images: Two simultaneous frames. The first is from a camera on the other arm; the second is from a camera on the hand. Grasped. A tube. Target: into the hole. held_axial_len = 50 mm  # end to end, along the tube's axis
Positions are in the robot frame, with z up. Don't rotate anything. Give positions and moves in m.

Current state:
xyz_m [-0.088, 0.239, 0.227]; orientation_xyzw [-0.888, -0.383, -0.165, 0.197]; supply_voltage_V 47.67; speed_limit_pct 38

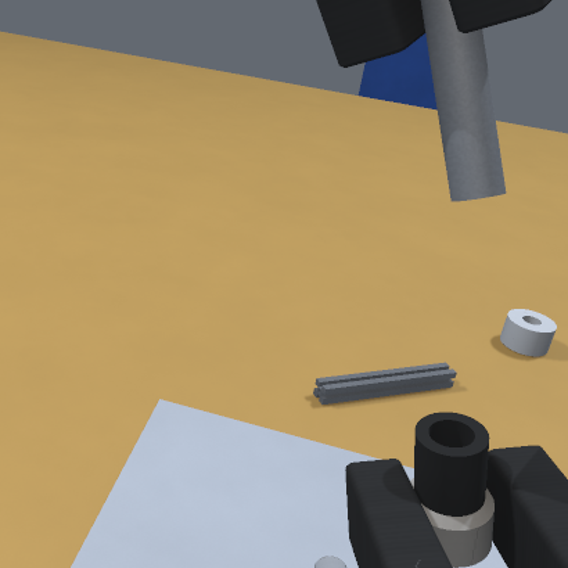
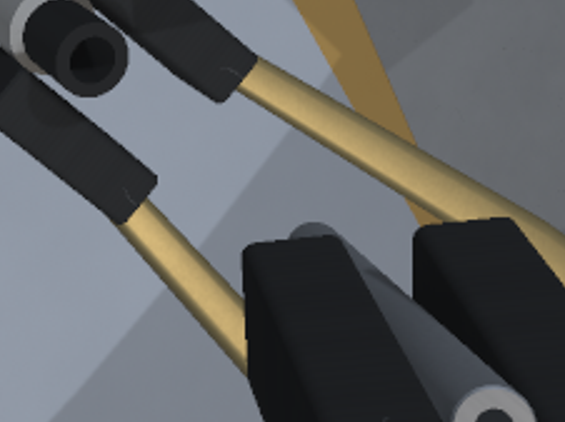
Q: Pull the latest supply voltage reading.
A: 47.67 V
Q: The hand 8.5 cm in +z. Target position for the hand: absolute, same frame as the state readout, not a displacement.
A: [-0.088, 0.239, 0.312]
